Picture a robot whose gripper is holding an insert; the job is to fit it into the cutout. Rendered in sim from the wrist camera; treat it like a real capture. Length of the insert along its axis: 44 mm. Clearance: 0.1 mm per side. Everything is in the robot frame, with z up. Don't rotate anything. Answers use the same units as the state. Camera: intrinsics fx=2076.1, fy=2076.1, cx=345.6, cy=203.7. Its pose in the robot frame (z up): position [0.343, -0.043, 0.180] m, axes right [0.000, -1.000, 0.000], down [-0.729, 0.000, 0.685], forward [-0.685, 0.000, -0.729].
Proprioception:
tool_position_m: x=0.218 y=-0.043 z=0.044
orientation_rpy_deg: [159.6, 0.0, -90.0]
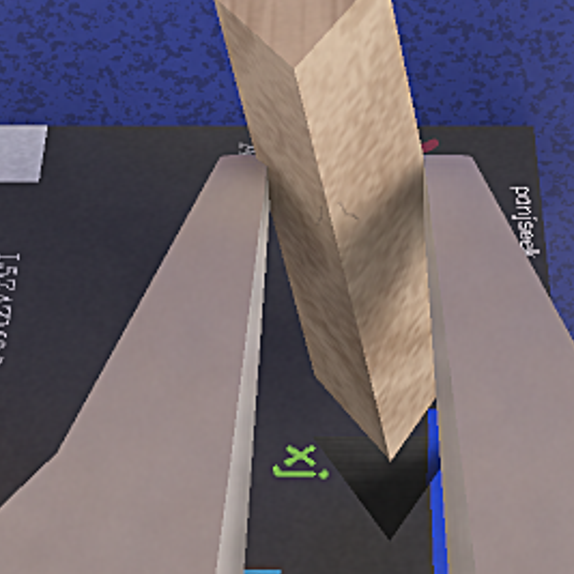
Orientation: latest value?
[159.6, 0.0, -90.0]

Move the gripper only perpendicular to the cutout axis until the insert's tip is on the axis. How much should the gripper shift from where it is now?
x=0.000 y=0.000 z=0.000
